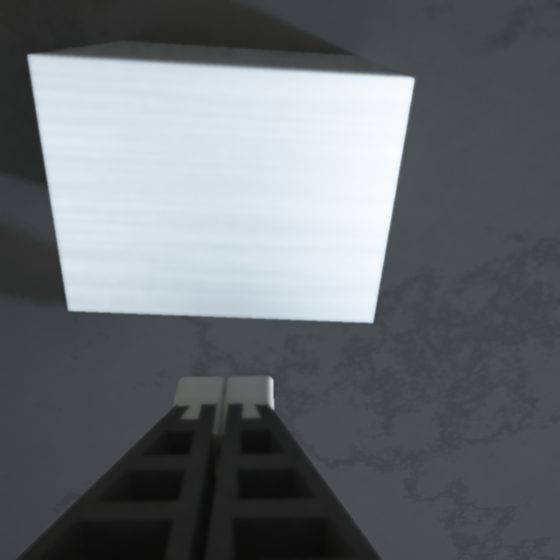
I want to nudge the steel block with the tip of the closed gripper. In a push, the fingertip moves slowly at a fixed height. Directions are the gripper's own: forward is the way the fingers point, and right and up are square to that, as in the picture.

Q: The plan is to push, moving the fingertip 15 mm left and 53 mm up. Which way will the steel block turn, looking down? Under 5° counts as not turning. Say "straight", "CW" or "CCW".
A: CW
